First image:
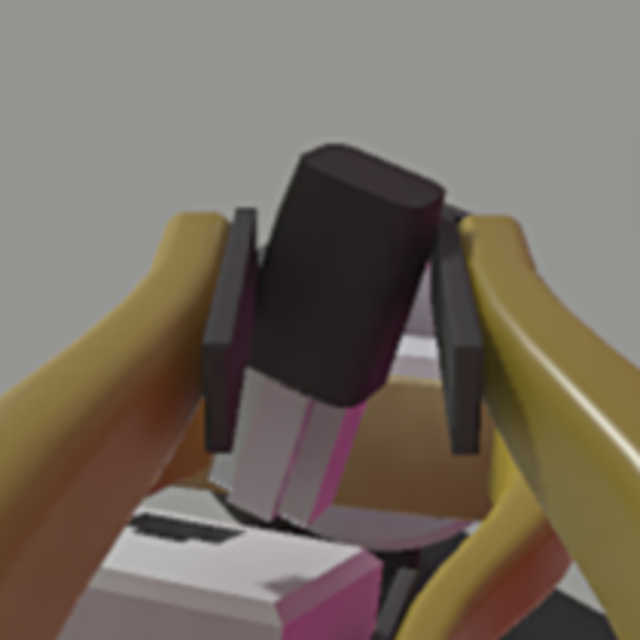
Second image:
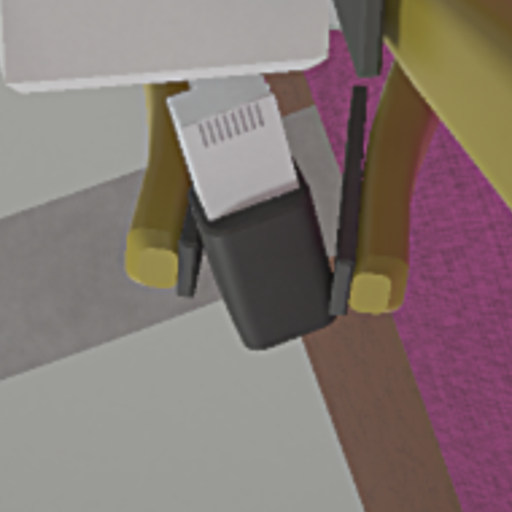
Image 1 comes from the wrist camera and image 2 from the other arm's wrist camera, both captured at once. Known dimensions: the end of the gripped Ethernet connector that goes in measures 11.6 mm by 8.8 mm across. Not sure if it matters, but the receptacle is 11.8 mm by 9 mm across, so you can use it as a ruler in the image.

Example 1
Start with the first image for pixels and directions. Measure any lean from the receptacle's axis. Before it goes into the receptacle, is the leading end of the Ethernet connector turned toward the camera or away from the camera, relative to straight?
away

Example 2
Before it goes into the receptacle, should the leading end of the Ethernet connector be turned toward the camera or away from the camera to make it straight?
toward

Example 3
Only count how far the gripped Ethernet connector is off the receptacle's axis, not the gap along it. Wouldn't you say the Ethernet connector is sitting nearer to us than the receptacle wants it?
Yes

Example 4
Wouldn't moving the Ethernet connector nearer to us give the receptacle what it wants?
No

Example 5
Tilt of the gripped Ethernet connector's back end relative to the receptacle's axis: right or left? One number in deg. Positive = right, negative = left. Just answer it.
11

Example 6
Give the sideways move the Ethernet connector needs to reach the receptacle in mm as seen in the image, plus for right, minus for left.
-9.4 mm

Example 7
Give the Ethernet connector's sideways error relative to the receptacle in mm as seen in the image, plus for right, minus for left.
+9.4 mm
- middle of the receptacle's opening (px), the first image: [180, 528]
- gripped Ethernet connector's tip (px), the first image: [269, 494]
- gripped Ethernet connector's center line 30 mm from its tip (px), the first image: [353, 237]
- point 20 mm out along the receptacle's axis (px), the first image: [195, 353]
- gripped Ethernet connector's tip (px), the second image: [219, 95]
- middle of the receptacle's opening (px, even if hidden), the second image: [116, 66]
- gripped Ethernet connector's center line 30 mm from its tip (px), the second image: [272, 275]
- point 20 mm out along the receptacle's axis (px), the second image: [120, 230]
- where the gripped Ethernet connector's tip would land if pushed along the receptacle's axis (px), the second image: [219, 35]
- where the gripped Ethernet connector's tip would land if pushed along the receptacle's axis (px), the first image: [263, 562]
